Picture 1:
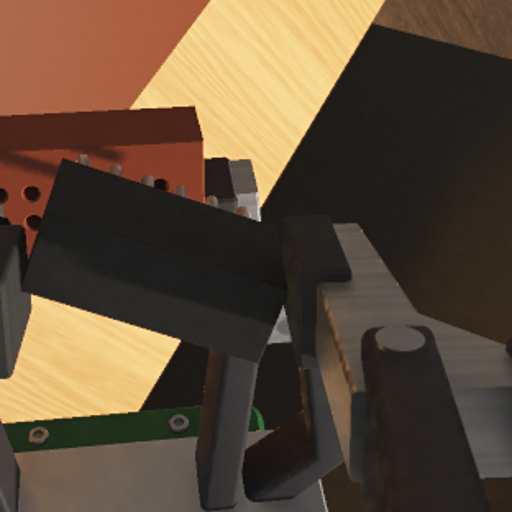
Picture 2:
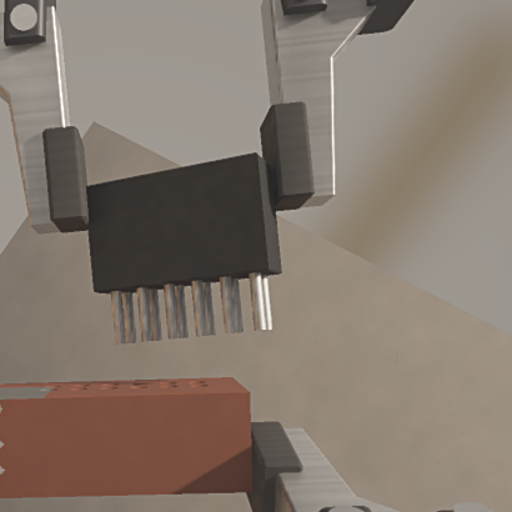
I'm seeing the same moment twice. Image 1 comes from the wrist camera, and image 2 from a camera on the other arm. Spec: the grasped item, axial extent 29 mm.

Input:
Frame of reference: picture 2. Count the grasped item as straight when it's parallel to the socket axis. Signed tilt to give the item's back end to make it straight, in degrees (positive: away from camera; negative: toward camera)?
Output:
-3°
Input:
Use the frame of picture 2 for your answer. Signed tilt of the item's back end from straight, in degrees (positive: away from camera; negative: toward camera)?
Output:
+3°
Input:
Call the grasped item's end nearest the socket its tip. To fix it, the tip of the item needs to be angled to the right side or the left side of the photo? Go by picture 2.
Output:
It needs to be angled to the left side.
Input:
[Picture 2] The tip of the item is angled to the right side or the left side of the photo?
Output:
It is angled to the right side.
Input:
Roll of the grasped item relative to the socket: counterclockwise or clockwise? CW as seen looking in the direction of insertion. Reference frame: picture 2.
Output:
clockwise
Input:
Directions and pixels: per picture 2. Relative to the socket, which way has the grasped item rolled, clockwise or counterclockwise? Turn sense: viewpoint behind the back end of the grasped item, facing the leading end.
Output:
clockwise
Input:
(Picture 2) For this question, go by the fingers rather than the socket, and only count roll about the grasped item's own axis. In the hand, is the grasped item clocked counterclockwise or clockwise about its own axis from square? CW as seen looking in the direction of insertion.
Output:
clockwise
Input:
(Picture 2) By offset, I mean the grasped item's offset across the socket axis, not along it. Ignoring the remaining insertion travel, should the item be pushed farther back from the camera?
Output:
No.
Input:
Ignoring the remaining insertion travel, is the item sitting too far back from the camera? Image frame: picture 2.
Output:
Yes.
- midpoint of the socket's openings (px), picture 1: (80, 205)
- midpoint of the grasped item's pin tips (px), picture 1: (158, 201)
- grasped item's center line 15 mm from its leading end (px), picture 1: (156, 242)
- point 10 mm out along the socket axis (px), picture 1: (78, 234)
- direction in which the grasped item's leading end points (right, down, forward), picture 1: [-0.02, -0.28, 0.96]
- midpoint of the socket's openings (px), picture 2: (124, 386)
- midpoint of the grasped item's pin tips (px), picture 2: (192, 337)
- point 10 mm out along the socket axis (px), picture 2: (122, 328)
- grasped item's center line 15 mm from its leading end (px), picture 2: (184, 252)
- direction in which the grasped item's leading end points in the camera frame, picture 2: [0.09, 1.00, -0.02]
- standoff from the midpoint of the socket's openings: 7.9 mm
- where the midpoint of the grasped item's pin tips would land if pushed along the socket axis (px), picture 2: (193, 381)
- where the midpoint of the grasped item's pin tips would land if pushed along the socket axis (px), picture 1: (155, 179)
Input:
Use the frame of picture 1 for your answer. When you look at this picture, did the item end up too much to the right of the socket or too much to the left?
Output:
right
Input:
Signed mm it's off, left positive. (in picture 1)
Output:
-12.1 mm
